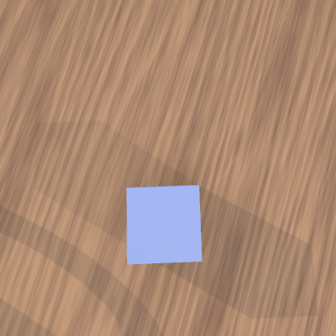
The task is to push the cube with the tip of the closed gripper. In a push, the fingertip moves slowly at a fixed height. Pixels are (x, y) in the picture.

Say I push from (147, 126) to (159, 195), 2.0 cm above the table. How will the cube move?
It slides along with almost no turn.
